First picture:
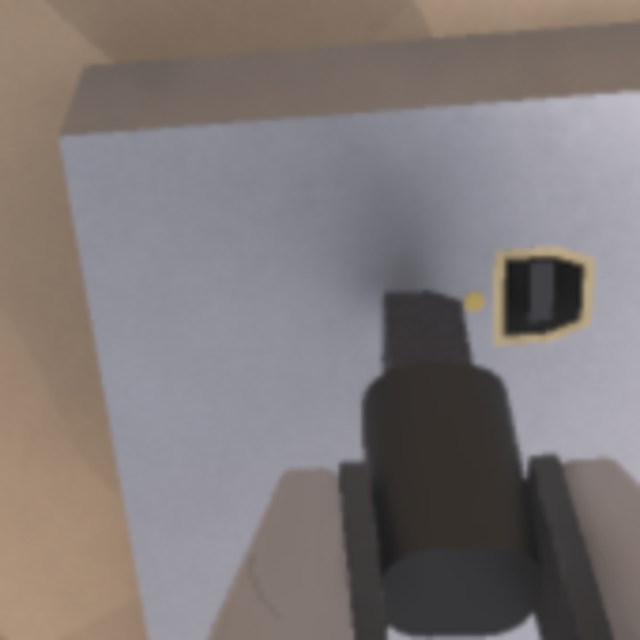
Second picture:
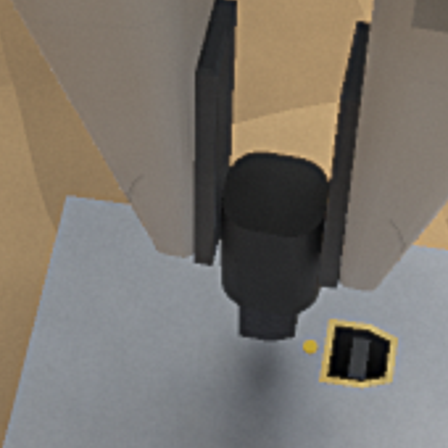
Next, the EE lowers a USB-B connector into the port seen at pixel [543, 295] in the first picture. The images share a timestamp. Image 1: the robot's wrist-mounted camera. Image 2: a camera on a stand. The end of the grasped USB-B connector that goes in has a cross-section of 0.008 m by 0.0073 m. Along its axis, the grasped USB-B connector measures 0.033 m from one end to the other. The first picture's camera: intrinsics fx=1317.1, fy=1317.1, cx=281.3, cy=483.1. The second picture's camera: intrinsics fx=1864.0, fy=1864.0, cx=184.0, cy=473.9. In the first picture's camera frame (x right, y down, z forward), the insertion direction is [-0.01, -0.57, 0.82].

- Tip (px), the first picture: [420, 323]
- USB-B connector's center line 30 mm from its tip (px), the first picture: [455, 562]
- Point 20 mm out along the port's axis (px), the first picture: [584, 403]
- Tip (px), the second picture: [271, 314]
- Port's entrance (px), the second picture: [359, 355]
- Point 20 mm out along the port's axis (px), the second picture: [374, 267]
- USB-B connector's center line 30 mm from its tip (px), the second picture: [275, 207]
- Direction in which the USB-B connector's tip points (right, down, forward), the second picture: [0.03, 0.34, 0.94]
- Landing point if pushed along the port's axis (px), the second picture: [269, 336]
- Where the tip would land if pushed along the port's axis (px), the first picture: [415, 297]
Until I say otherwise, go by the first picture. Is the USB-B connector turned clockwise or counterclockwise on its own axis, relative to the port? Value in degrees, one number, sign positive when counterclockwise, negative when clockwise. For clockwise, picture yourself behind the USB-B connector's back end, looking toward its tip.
-3
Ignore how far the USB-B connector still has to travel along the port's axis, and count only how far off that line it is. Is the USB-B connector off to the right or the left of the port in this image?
The left
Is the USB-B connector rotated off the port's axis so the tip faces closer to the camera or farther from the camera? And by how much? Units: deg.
Closer, 9°
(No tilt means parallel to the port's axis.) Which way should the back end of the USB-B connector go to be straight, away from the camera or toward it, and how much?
Toward the camera, 9 degrees.
